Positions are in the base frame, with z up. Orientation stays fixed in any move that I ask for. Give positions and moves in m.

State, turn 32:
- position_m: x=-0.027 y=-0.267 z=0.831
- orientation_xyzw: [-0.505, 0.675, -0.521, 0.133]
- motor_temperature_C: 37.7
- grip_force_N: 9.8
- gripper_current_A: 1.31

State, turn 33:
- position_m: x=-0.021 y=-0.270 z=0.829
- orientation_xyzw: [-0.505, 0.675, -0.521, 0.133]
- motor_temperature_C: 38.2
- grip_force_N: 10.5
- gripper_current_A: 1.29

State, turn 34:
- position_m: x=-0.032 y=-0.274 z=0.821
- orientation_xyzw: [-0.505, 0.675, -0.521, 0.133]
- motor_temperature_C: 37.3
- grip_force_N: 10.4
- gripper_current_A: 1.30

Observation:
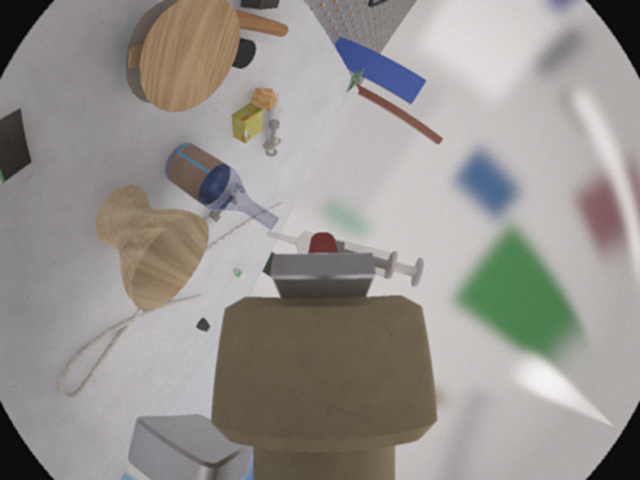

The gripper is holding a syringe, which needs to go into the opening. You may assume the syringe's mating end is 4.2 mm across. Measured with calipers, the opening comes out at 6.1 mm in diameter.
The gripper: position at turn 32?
x=-0.027 y=-0.267 z=0.831

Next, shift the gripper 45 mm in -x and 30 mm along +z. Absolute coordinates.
x=-0.077 y=-0.274 z=0.851

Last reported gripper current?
1.30 A
